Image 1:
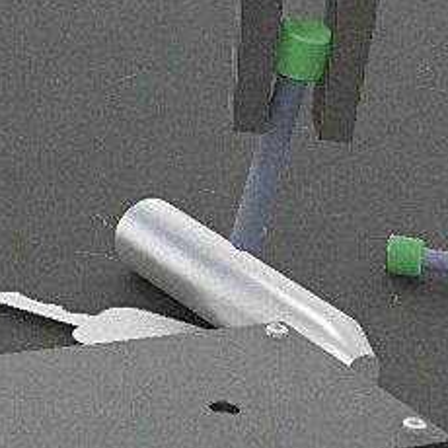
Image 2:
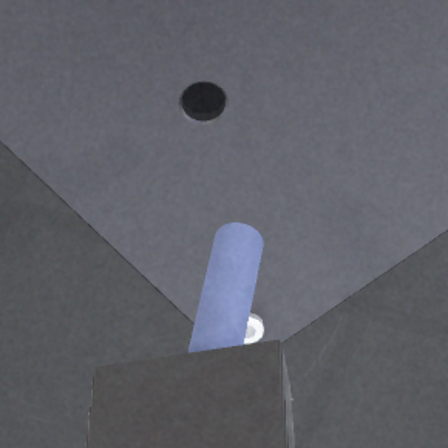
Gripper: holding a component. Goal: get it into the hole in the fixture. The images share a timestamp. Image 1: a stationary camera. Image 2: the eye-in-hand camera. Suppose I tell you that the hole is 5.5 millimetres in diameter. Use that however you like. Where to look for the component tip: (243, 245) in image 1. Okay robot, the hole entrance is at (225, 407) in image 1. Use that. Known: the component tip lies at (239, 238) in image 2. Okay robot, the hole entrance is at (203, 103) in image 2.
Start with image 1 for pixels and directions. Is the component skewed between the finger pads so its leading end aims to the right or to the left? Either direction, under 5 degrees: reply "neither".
Left
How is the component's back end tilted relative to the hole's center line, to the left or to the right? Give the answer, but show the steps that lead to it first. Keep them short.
Leading end at (243, 245)
30 mm back along its center line: (285, 102)
If it were straight, that would be at (264, 86)
The difference has a component of 22.4 px to the right
At about 5.76 px/mm, that's 22.4 / 5.76 = 3.9 mm
Its back end leans asin(3.9 / 30) = 7° that way, so its leading end points to the left
Answer: Right
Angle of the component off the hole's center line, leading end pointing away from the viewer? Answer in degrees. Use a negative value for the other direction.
+11
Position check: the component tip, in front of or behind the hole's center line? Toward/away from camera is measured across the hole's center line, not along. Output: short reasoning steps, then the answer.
Image 1: leading end at (243, 245), hole at (225, 407)
Image 2: leading end at (239, 238), hole at (203, 103)
Let g be the gap along the axis, d the offset away from image 1's camera, and s the offset to the right in image 1
s ≈ -0.6 mm
In image 1 it looks 29.2 mm out along the axis: 0.91 g + 0.41 d = 29.2
In image 2 it looks 3.7 mm across the axis (right is positive): 1.0 d + 0.08 s = 3.7
Solving: g = 30.4 mm, d = 3.7 mm
Answer: Behind
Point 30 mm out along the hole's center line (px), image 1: (245, 254)
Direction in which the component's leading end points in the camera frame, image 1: [-0.19, 0.85, 0.48]
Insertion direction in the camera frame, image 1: [-0.09, 0.95, 0.30]
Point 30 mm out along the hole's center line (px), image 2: (204, 244)
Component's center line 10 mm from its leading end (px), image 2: (225, 305)
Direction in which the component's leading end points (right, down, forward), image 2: [0.17, -0.54, 0.82]
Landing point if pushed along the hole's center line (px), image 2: (233, 96)
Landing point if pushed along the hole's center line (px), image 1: (222, 398)
